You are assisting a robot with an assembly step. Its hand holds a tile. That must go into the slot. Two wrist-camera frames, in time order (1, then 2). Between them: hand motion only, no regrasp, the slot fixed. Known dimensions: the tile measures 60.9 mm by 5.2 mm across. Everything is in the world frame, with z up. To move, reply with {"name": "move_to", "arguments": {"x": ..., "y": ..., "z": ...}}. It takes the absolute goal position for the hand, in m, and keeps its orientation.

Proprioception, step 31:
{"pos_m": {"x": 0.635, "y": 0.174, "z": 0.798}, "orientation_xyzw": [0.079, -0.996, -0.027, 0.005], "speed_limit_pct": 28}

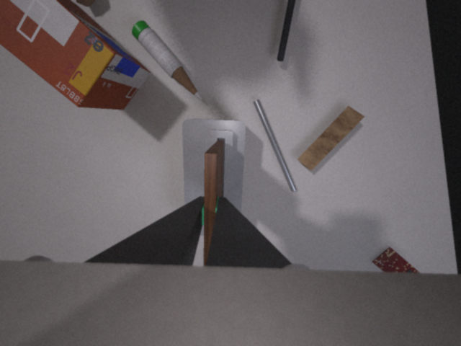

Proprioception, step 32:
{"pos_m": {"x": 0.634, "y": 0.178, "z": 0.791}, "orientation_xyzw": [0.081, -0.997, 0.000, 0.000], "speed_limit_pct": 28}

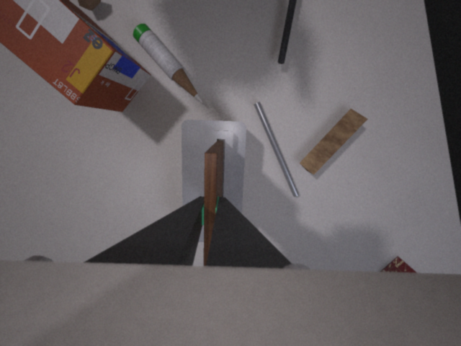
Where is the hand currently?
{"x": 0.634, "y": 0.178, "z": 0.791}

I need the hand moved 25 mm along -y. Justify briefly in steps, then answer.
Now at {"x": 0.634, "y": 0.178, "z": 0.791}
Move by {"x": 0.000, "y": -0.025, "z": 0.000}
x: 0.634 + 0.000 = 0.634
y: 0.178 - 0.025 = 0.153
z: 0.791 + 0.000 = 0.791
So: {"name": "move_to", "arguments": {"x": 0.634, "y": 0.153, "z": 0.791}}

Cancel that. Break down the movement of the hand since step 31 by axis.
{"x": -0.001, "y": 0.004, "z": -0.007}
